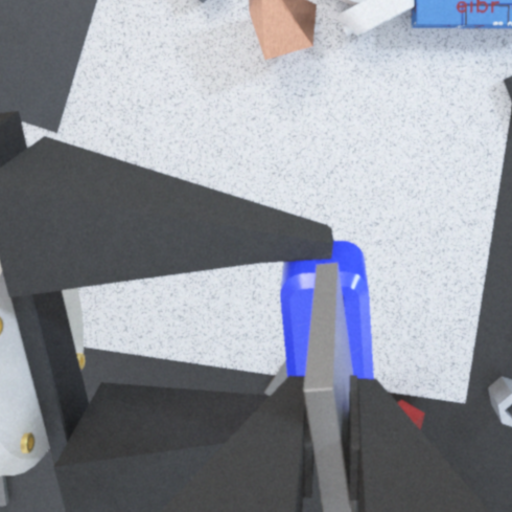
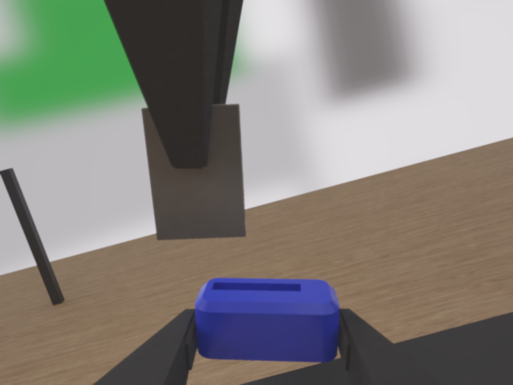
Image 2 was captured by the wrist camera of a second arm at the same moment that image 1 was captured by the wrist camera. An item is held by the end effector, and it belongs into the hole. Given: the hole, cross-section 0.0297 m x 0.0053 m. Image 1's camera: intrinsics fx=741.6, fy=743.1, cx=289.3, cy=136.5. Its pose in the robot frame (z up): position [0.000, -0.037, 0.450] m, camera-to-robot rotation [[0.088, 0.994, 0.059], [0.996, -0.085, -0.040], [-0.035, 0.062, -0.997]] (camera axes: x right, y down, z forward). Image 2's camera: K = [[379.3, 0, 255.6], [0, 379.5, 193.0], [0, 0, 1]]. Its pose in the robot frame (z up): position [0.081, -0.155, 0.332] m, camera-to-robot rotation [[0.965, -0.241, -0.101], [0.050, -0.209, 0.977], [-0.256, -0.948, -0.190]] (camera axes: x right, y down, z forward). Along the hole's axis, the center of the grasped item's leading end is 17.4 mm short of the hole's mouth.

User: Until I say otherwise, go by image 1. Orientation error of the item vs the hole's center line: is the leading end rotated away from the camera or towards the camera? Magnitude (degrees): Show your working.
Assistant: If it were straight, the item would be seen about 32° from end-on
It's seen about 31° from end-on
Its tail end leans 32 - 31 = 1° towards the camera, so its leading end points away from the camera
Final answer: 1° away

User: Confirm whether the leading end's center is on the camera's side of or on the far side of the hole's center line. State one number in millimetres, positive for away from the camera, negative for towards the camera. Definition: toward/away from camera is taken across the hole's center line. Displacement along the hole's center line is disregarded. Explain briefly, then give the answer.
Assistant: Image 1: leading end at (336, 326), hole at (336, 350)
Image 2: leading end at (202, 236), hole at (256, 286)
Let g be the gap along the axis, d the offset away from image 1's camera, and s the offset to the right in image 1
s ≈ 0.1 mm
In image 1 it looks -4.9 mm out along the axis: 0.56 g + 0.83 d = -4.9
In image 2 it looks 16.3 mm out along the axis: 0.89 g - 0.04 d + 0.46 s = 16.3
Solving: g = 17.5 mm, d = -17.7 mm
Final answer: -17.7

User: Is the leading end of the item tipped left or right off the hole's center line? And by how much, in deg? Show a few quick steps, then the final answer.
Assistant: Leading end at (336, 326)
30 mm back along its center line: (332, 420)
If it were straight, that would be at (340, 424)
The difference has a component of 7.5 px left
At about 5.95 px/mm, that's 7.5 / 5.95 = 1.3 mm
Its tail end leans asin(1.3 / 30) = 2° that way, so its leading end points right
Final answer: 2° right

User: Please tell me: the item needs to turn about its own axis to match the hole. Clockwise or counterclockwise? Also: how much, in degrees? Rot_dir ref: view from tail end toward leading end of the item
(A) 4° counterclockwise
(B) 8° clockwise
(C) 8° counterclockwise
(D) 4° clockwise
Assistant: D

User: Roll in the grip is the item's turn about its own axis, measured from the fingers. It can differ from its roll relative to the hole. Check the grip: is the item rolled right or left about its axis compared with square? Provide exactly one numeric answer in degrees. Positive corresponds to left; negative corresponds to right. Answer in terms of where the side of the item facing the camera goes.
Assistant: 8

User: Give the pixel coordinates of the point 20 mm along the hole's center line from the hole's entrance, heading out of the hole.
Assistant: (338, 405)

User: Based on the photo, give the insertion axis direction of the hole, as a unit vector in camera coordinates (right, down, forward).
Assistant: [0.04, -0.31, 0.95]

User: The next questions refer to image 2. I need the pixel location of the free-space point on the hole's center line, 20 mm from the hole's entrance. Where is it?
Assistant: (255, 229)

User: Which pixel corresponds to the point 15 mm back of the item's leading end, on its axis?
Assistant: (198, 192)

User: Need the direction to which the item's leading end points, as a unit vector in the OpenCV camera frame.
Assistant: [0.04, 0.96, 0.27]

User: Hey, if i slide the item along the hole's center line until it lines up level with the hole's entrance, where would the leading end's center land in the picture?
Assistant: (204, 284)

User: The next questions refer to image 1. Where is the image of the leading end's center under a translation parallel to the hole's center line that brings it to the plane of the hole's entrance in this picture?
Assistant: (334, 284)
